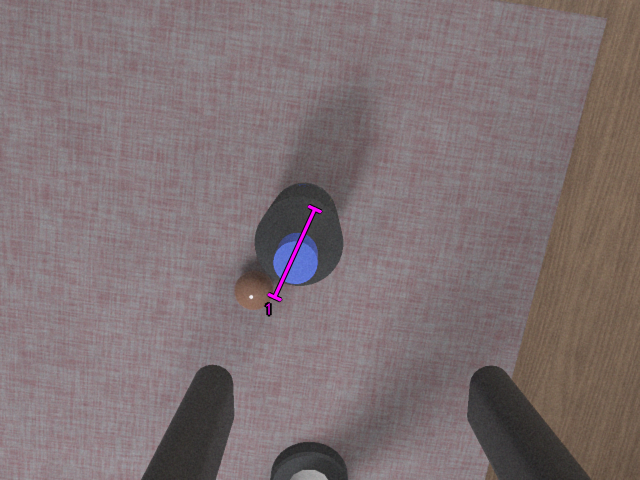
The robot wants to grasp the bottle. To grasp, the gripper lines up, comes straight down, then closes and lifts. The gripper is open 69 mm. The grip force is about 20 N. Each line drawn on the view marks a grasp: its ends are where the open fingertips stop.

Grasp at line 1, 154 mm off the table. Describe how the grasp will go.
It's held firmly, and lifts cleanly.
